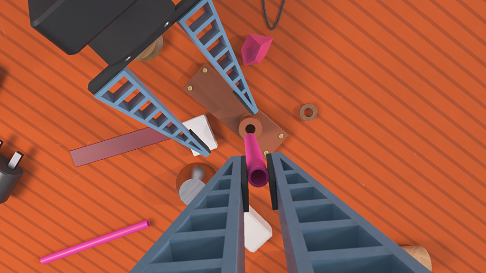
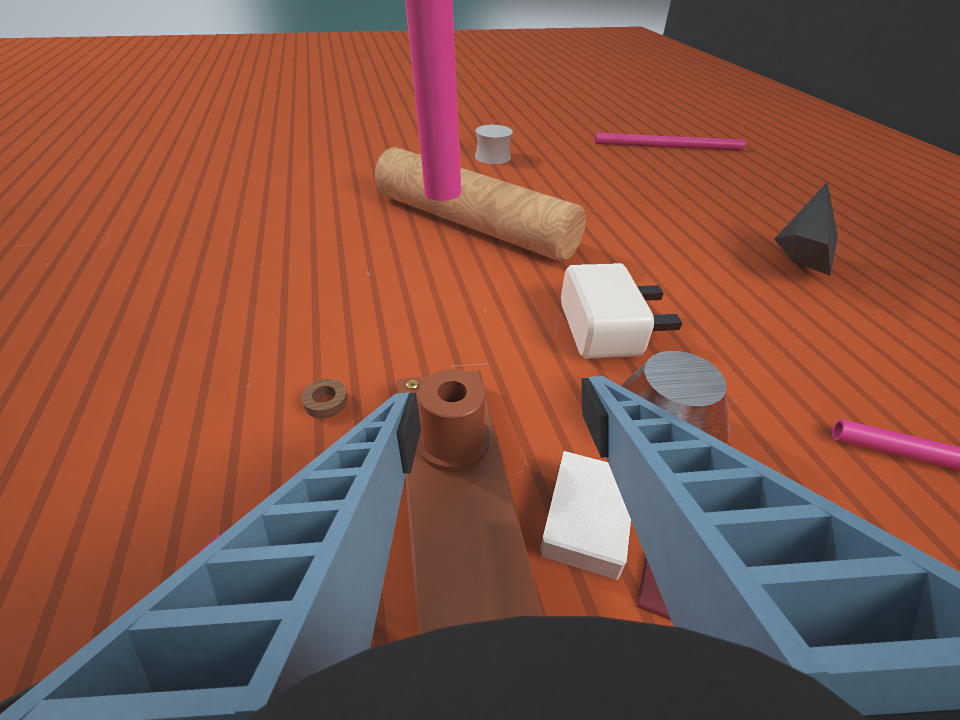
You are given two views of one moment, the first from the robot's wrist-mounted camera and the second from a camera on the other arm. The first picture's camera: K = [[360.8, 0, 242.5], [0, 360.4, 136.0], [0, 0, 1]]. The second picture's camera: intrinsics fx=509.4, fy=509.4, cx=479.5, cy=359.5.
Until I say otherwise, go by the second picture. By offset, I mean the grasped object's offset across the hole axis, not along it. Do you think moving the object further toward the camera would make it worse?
Yes
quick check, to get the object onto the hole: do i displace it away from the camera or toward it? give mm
away from the camera, 2.2 mm
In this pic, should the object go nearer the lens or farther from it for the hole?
Farther
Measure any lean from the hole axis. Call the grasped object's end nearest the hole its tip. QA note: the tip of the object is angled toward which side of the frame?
Right
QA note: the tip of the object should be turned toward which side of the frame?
Left
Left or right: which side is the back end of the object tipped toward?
Left
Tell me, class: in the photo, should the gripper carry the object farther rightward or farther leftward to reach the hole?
It should carry it farther rightward.
